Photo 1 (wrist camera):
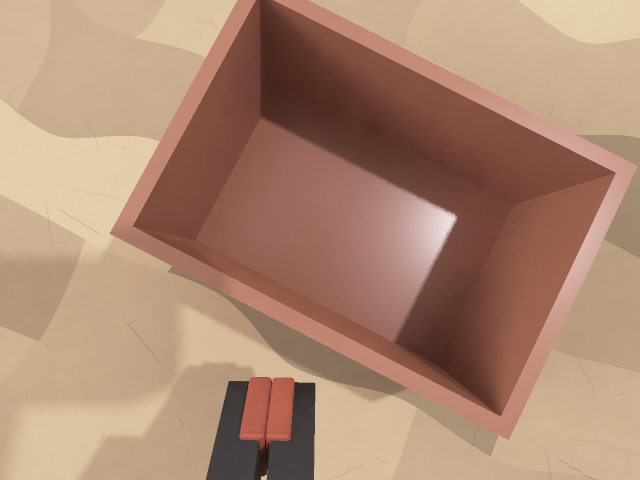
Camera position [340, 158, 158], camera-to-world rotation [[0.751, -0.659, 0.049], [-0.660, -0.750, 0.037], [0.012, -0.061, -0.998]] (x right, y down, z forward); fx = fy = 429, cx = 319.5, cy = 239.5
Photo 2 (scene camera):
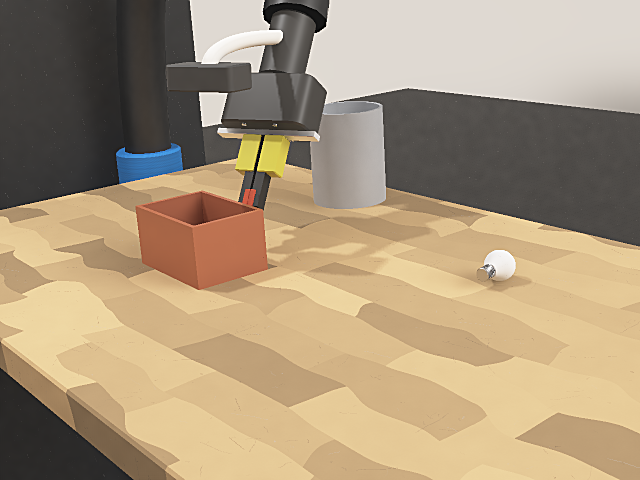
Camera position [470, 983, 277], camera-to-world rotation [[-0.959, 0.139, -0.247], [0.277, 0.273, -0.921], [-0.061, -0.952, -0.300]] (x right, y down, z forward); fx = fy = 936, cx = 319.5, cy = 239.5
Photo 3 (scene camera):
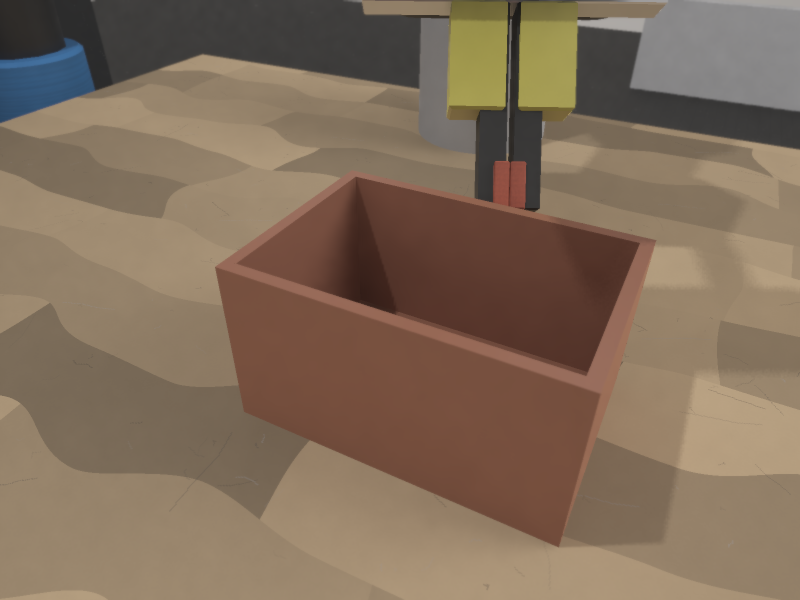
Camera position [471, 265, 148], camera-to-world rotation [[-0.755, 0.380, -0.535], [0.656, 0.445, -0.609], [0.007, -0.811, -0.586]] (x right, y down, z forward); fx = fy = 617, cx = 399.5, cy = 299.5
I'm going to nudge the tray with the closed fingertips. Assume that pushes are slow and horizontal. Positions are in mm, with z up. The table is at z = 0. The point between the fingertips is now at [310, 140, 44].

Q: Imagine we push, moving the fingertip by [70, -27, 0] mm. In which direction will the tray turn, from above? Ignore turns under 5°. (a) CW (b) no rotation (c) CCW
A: c

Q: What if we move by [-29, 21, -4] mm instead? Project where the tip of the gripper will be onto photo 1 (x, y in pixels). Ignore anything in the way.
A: [139, 405]

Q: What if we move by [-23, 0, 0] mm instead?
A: [206, 457]
